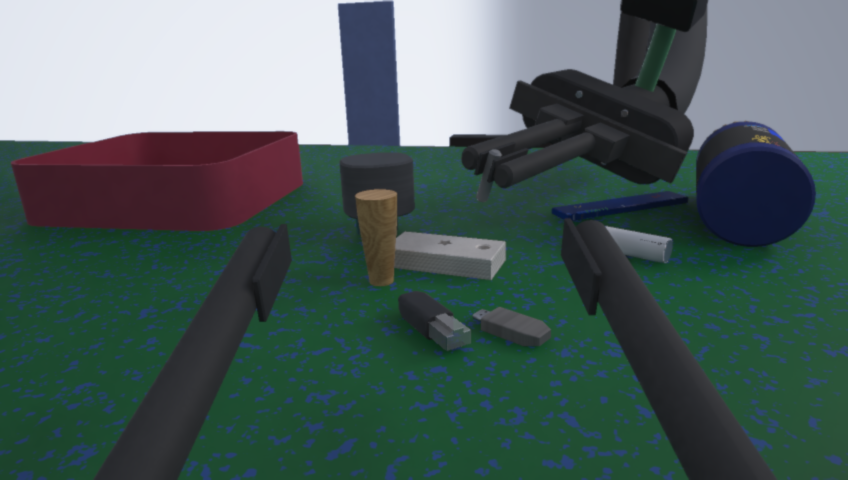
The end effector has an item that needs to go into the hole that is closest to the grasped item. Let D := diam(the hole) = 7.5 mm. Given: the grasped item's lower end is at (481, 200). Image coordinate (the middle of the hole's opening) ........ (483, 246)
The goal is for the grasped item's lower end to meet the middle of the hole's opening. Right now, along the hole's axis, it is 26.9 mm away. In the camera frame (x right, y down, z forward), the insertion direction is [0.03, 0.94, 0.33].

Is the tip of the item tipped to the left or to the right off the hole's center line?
Left

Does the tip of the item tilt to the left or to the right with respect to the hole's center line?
Left

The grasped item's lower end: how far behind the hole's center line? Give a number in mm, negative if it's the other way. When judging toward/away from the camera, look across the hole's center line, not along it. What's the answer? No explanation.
0.6

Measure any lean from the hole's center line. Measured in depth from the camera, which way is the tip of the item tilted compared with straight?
Away from the camera

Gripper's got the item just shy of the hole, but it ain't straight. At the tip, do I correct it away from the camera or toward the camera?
Toward
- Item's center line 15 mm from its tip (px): (488, 176)
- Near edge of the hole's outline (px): (483, 248)
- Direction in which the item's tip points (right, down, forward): [-0.20, 0.82, 0.53]
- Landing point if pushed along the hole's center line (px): (481, 246)
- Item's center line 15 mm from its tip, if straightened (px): (481, 173)
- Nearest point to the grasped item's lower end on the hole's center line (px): (483, 200)
